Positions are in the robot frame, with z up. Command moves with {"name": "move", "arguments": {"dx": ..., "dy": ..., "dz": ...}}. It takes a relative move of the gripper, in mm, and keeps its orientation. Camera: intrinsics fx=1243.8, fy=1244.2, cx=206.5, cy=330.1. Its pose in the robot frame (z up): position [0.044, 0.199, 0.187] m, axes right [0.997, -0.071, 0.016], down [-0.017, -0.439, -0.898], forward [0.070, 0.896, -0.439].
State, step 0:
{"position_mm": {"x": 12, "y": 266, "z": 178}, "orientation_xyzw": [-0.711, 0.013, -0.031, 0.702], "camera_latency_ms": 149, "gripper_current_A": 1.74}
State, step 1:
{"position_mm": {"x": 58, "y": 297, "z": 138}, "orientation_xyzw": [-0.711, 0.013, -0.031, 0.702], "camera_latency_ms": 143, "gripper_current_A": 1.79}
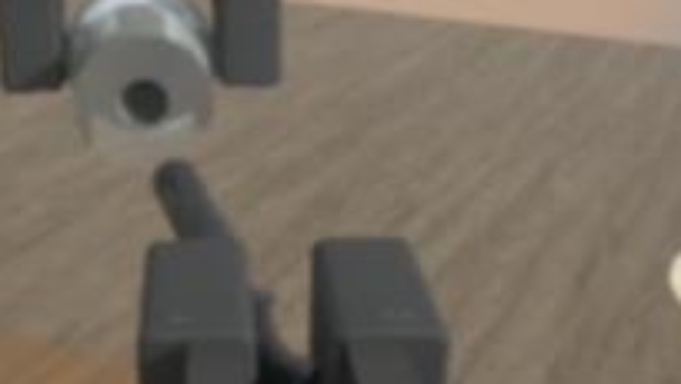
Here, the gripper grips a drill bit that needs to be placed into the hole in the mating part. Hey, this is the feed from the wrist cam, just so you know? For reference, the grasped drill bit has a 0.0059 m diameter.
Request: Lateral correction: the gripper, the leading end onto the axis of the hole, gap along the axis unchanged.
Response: {"name": "move", "arguments": {"dx": -3, "dy": 0, "dz": 2}}
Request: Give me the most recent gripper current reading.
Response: 1.79 A
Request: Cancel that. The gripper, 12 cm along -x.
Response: {"name": "move", "arguments": {"dx": -120, "dy": 0, "dz": 0}}
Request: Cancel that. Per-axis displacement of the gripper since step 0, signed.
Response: {"x": 46, "y": 31, "z": -40}
